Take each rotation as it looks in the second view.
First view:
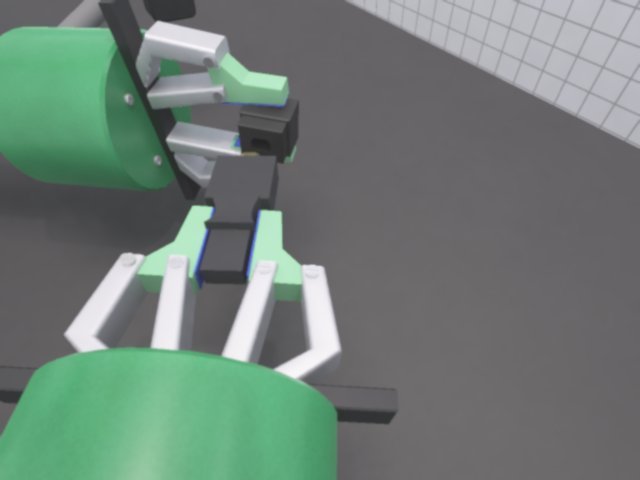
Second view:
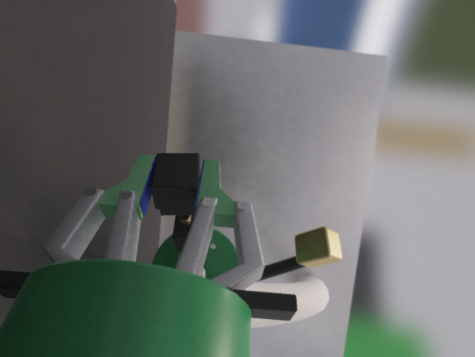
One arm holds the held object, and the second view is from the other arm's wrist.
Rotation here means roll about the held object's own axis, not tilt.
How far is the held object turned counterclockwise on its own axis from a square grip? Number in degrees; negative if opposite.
-4
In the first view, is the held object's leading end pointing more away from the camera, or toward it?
Away
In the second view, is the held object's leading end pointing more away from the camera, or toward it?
Toward
